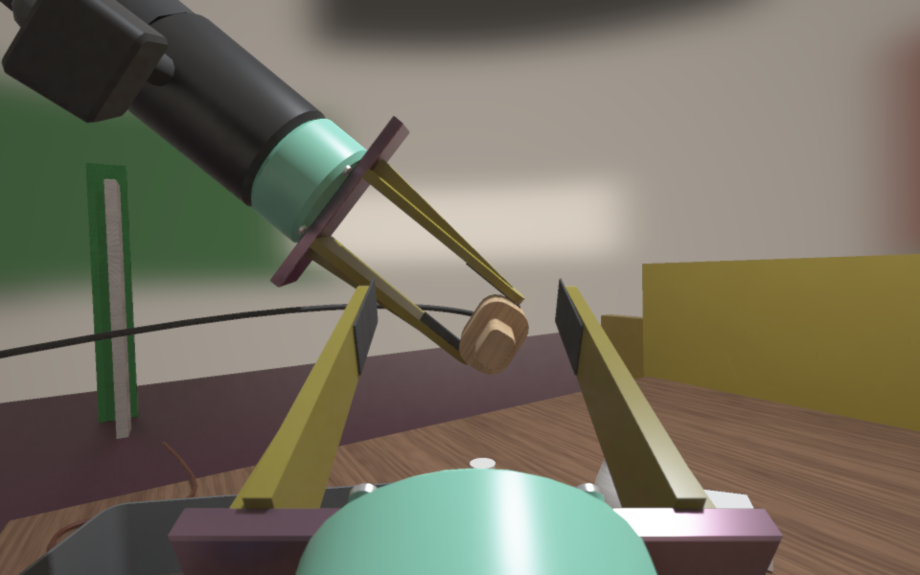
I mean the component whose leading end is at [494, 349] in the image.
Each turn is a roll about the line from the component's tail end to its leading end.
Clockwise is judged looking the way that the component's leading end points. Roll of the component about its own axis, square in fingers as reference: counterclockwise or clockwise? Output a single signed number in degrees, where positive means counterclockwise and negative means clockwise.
-7
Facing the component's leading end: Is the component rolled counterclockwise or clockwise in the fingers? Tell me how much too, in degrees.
counterclockwise, 7 degrees
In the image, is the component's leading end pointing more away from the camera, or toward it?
toward
